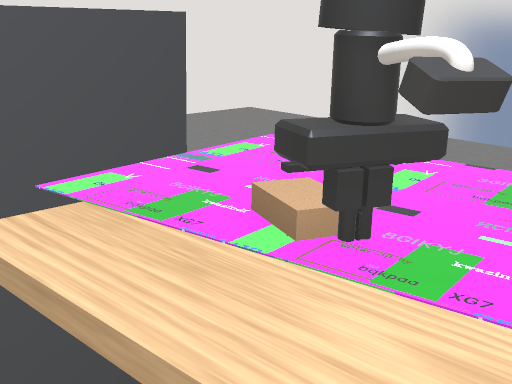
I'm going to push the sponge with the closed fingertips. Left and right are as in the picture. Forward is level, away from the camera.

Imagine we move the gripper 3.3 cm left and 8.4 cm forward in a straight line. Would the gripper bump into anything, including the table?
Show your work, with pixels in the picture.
Path of the gripper's tip: (354, 237) to (303, 205)
Height above the table: 1.3 cm to 1.3 cm
After 3.4 cm, a finger hits the sponge at (322, 207).
Answer: Yes
